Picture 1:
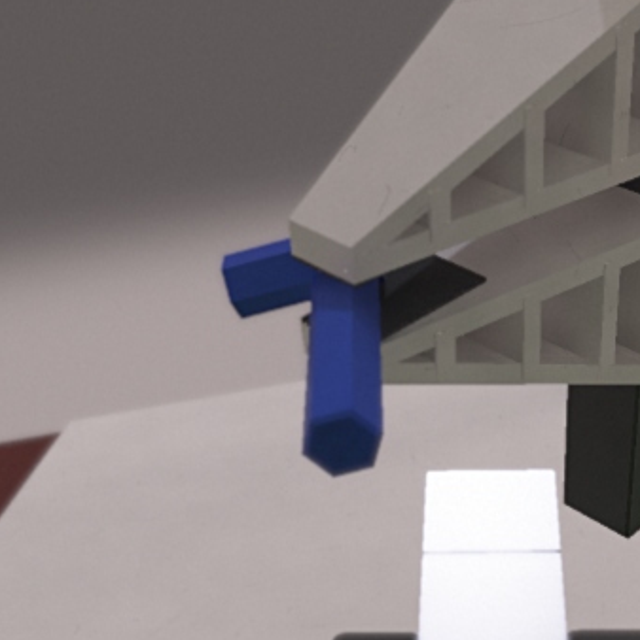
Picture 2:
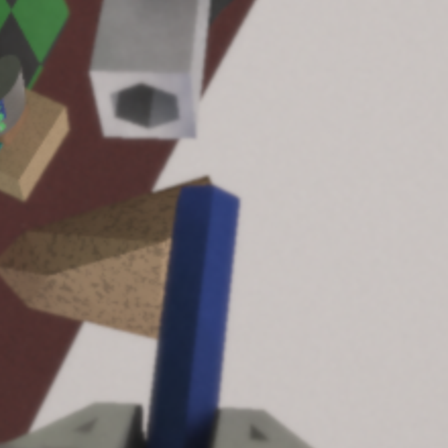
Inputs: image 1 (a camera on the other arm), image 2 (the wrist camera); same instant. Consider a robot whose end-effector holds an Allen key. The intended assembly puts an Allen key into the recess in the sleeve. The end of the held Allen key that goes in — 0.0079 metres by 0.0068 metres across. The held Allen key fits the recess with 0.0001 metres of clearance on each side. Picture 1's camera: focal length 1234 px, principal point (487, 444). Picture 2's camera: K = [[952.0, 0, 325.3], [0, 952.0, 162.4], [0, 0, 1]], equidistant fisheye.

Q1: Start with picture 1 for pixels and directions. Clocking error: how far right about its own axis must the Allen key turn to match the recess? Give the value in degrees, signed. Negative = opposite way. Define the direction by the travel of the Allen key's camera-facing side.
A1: 13.1

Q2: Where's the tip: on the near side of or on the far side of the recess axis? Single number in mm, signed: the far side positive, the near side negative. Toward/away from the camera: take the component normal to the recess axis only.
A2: -4.9

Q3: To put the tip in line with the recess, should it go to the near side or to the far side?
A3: Far side

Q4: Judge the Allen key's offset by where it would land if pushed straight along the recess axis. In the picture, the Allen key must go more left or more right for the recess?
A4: More right

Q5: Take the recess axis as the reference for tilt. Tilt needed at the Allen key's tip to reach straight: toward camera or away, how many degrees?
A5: Away, 3.7°

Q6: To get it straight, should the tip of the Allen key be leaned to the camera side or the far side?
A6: Lean it 3.7° to the far side.

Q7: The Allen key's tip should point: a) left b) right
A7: a

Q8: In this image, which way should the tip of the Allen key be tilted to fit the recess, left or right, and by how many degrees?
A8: Left, 4.5 degrees
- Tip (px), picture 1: (342, 446)
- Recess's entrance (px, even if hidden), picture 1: (491, 514)
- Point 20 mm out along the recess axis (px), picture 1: (489, 390)
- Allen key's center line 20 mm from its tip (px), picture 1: (343, 339)
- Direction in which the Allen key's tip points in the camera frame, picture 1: [0.09, 0.56, -0.82]
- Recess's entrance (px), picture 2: (145, 106)
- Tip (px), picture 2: (208, 197)
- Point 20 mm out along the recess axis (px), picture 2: (123, 279)
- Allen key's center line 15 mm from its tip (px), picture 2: (193, 321)
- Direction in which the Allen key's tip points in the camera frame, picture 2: [0.06, -0.87, 0.48]
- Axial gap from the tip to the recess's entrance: 2.5 mm
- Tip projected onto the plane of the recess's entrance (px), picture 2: (210, 178)
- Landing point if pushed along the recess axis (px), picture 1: (340, 463)
